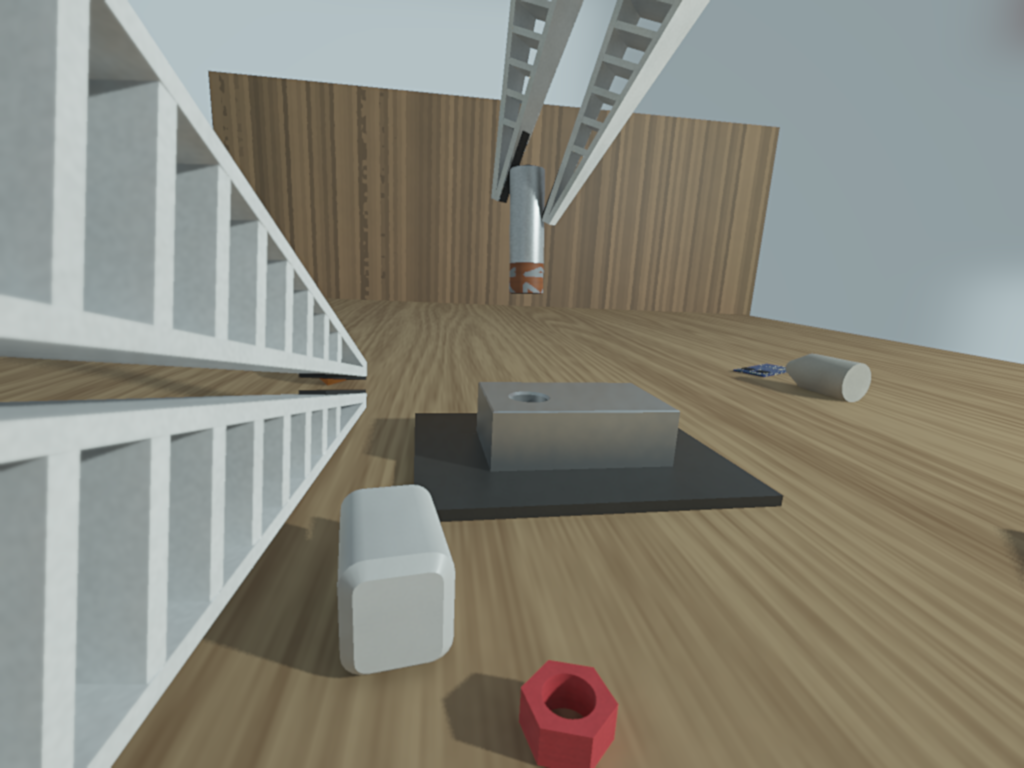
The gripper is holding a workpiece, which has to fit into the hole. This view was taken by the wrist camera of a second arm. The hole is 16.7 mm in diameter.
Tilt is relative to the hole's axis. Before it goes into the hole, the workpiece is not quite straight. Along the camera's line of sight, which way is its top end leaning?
Away from the camera
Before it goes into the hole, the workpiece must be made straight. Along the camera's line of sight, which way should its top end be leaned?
Toward the camera
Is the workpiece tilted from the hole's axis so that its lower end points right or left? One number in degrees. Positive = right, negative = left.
2
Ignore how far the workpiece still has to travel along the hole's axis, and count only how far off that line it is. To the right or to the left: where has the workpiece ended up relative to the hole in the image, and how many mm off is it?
To the left, 4 mm
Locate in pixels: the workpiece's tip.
(525, 293)
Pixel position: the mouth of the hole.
(529, 396)
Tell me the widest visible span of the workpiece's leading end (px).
34 px
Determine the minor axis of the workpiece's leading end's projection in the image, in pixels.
1 px
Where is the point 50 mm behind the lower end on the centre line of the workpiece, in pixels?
(527, 169)
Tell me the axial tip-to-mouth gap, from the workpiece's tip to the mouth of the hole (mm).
45 mm
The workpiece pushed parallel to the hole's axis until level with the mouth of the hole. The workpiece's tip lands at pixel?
(520, 397)
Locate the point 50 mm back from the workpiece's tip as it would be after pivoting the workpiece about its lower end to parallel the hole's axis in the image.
(532, 167)
